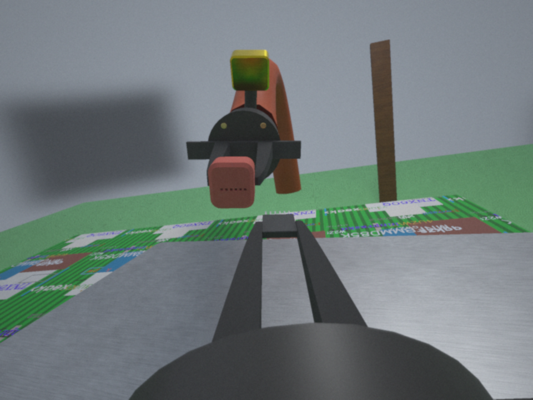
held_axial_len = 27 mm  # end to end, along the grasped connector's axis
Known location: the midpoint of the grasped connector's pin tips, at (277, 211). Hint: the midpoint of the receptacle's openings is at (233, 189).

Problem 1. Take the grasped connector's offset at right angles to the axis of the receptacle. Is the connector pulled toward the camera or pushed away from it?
pushed
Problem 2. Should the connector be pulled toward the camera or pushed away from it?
pulled
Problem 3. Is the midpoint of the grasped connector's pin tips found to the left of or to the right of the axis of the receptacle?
Right
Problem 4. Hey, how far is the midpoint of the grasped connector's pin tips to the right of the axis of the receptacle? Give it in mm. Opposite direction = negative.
24.9
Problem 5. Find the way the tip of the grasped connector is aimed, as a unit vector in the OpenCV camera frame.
[-0.02, -0.37, 0.93]
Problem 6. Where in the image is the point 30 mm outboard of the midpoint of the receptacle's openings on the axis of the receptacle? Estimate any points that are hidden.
(226, 211)
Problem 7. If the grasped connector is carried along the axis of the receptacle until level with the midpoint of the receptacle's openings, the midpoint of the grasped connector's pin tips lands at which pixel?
(277, 210)
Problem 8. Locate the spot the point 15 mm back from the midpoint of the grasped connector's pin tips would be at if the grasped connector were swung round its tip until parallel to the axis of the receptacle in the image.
(278, 223)
